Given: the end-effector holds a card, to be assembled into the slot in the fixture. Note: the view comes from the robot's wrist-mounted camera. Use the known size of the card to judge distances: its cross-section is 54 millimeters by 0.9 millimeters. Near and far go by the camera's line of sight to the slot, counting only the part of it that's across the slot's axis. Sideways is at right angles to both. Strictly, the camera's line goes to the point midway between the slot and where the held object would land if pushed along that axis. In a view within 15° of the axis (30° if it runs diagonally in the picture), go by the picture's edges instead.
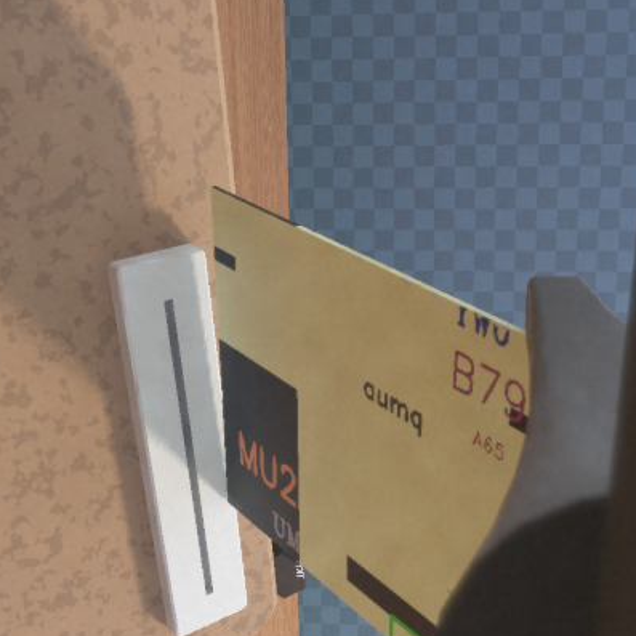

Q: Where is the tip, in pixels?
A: (221, 356)
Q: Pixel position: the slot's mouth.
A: (190, 458)
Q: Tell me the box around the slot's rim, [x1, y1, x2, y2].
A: [164, 304, 212, 591]
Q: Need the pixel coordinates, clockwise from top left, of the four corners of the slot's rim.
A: (164, 306), (173, 304), (212, 588), (205, 591)
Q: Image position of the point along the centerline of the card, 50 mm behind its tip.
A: (422, 492)
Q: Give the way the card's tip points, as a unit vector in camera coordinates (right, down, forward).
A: [-0.62, -0.42, 0.67]
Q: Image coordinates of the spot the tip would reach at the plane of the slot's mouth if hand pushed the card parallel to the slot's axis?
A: (216, 353)
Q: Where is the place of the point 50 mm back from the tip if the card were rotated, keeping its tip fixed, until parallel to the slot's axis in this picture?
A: (422, 475)
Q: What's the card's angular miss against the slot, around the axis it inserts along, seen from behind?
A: 2 degrees clockwise
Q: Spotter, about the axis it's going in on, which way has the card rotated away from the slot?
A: Clockwise
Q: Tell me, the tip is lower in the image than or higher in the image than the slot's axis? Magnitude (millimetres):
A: higher, 16.4 mm
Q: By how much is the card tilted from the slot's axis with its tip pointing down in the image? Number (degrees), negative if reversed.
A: -2
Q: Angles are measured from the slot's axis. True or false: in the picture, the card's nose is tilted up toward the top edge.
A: True
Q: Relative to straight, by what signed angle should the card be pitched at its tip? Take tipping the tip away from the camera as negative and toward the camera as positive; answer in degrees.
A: -2°
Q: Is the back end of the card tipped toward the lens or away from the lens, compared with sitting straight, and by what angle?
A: Away from the lens, 2°
